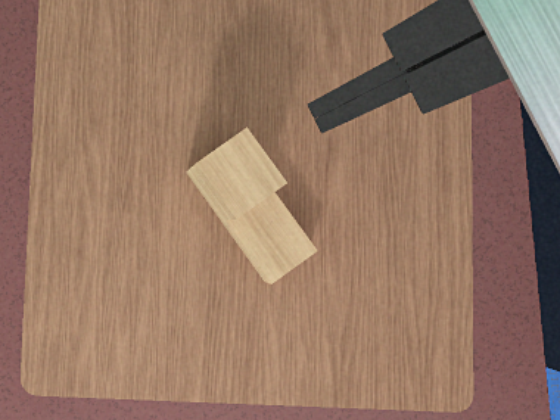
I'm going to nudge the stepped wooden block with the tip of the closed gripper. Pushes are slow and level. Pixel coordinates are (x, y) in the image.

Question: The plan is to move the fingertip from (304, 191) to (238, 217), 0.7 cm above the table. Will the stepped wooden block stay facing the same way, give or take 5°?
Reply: No
